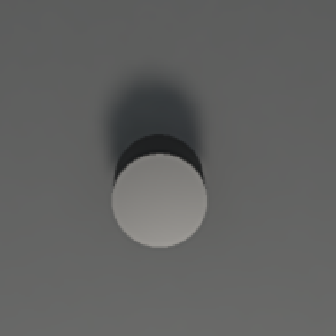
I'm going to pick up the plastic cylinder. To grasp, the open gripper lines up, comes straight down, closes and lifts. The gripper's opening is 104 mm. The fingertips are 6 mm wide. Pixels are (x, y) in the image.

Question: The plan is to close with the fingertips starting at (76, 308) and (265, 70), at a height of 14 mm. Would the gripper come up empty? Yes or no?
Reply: No
